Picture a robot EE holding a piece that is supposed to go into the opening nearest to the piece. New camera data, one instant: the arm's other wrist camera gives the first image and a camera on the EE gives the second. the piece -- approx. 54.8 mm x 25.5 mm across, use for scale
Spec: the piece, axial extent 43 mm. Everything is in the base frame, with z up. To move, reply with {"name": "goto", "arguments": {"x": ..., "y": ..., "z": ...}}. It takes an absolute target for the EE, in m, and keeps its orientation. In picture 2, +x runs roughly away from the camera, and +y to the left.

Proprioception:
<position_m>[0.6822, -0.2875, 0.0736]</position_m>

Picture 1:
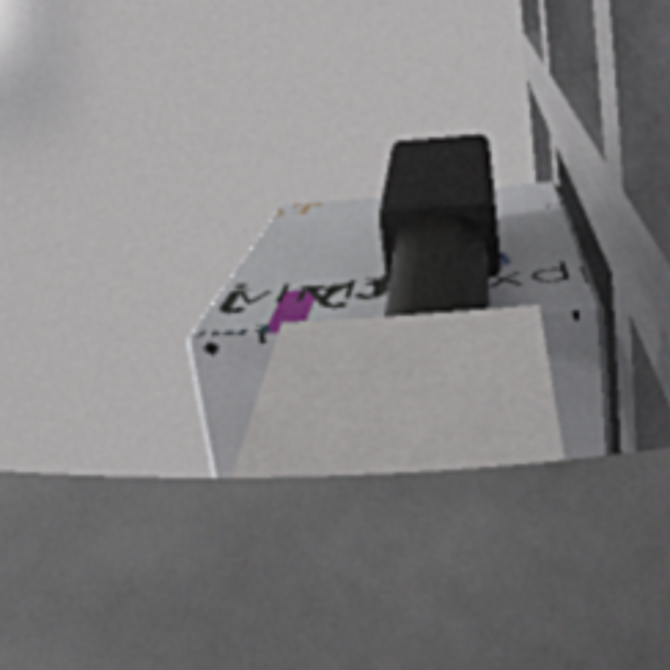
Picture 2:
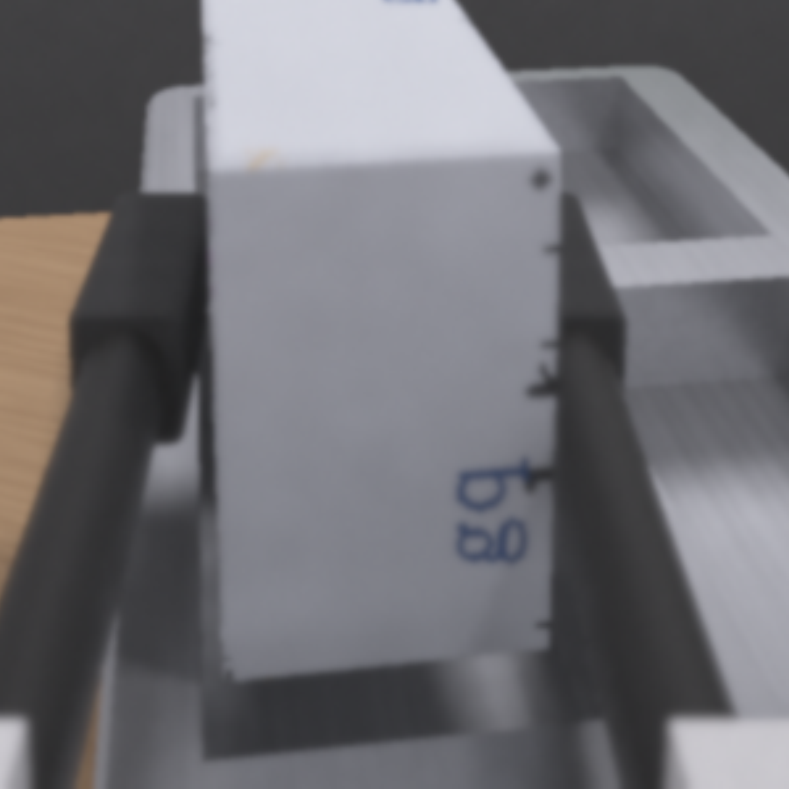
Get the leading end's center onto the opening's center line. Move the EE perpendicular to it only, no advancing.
{"name": "goto", "arguments": {"x": 0.6799, "y": -0.2897, "z": 0.0736}}
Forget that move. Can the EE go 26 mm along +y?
{"name": "goto", "arguments": {"x": 0.6822, "y": -0.2615, "z": 0.0736}}
